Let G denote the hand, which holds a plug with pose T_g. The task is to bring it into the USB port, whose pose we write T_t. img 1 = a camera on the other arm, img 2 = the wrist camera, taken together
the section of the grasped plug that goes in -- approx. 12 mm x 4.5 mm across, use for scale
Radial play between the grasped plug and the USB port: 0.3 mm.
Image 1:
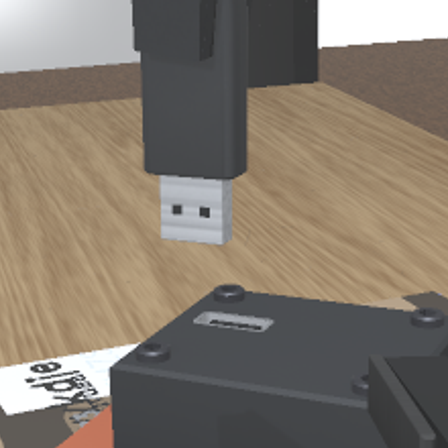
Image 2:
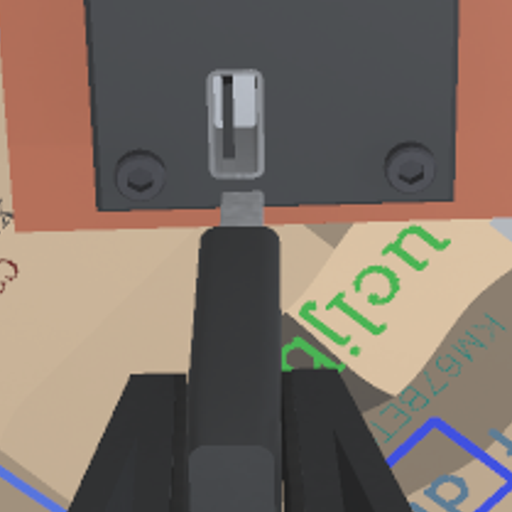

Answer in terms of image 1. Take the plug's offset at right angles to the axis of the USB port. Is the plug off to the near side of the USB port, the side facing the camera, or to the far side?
far
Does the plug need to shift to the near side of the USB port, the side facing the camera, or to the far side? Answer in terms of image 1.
near
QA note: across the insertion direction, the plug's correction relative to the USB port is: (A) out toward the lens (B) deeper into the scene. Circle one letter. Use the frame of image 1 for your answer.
A
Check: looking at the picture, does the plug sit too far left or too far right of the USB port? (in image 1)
Too far left
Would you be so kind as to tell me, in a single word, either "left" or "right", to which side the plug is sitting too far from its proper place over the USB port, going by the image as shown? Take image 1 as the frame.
left
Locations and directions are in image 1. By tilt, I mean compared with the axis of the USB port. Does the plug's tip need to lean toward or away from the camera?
It needs to lean away from the camera.
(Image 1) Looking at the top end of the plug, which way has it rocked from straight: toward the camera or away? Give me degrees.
Away from the camera, 2°
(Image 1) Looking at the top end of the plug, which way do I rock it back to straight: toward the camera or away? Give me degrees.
Toward the camera, 2°
